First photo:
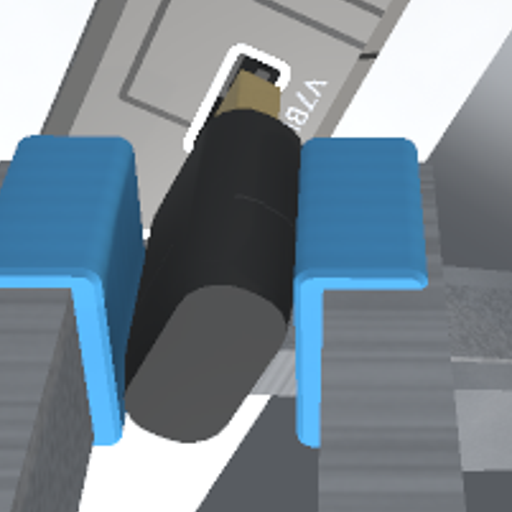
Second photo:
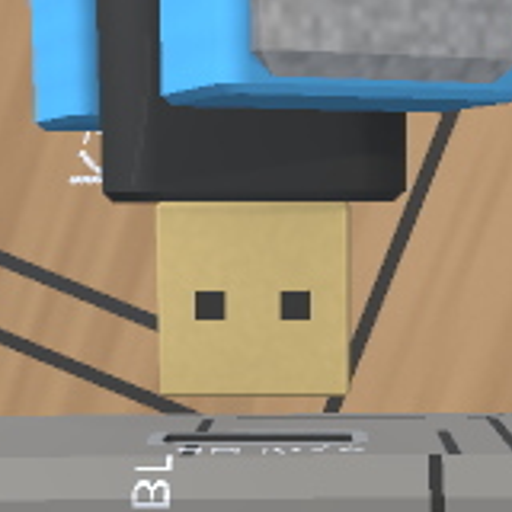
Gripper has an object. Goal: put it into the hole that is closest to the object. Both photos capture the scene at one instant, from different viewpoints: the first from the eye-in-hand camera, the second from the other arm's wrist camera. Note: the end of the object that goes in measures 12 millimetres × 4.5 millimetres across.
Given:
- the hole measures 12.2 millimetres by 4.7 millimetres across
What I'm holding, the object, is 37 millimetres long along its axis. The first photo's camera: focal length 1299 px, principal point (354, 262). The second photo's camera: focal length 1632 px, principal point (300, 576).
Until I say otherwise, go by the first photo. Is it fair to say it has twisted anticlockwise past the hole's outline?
No
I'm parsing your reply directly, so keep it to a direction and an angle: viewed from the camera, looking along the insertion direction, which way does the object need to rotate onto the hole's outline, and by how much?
counterclockwise 2°
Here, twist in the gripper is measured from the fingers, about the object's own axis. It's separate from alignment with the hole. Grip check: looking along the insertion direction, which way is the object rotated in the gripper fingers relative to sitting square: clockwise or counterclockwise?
Clockwise
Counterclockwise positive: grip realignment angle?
+29°
